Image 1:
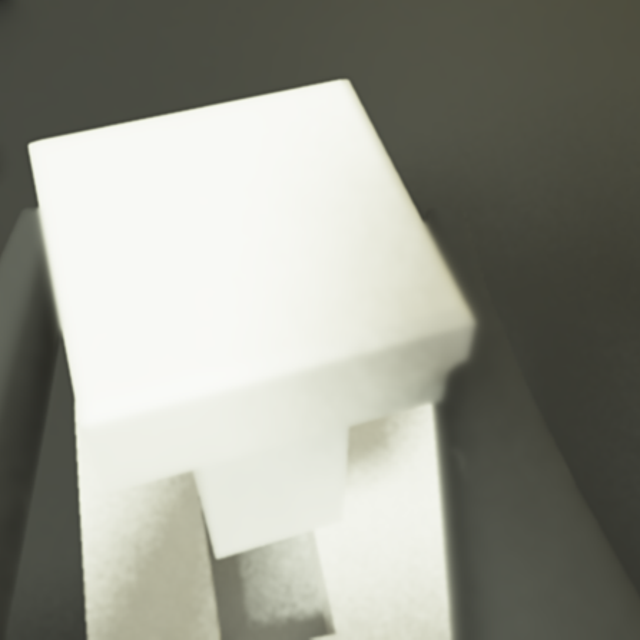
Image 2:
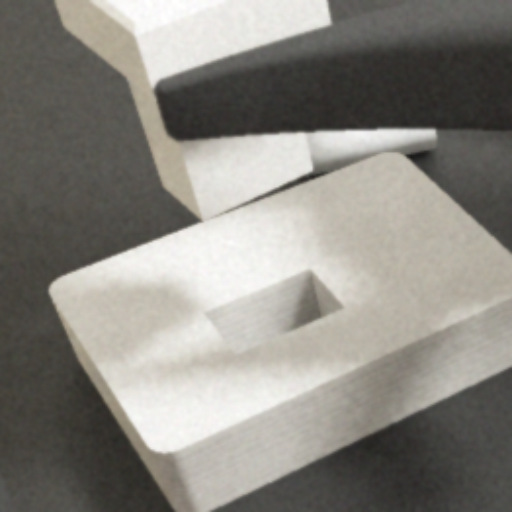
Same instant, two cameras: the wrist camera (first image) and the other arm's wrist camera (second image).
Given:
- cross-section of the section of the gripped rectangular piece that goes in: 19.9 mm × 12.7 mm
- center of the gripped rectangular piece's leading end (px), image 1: (253, 452)
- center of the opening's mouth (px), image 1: (264, 561)
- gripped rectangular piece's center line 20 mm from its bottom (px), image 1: (244, 338)
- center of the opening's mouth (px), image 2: (274, 310)
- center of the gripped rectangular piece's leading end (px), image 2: (238, 178)
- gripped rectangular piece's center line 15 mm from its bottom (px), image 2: (214, 92)
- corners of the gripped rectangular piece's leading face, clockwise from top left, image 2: (163, 186), (271, 138), (313, 170), (203, 221)
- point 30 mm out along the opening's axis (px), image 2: (234, 163)
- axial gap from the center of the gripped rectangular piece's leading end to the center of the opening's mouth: 27.3 mm
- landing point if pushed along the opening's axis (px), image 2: (274, 310)
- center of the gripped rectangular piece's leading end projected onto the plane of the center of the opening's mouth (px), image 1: (263, 560)
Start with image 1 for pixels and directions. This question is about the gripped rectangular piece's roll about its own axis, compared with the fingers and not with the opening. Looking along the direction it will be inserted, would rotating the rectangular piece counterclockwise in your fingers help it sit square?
No
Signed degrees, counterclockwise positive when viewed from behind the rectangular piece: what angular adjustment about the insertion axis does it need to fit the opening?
-6
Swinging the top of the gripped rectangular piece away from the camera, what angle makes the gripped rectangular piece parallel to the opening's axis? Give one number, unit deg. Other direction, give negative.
0
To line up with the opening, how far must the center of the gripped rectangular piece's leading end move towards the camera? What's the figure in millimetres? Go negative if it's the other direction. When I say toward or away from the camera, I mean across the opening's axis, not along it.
0.1
